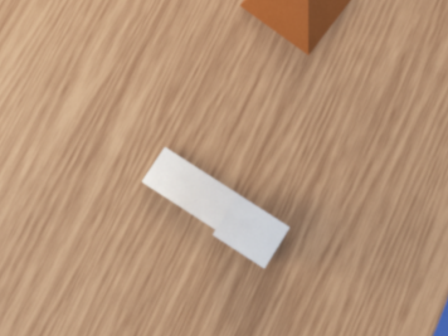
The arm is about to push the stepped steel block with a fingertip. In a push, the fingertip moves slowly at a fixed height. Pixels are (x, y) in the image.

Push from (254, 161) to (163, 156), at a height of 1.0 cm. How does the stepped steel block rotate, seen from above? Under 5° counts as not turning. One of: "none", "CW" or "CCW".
CCW
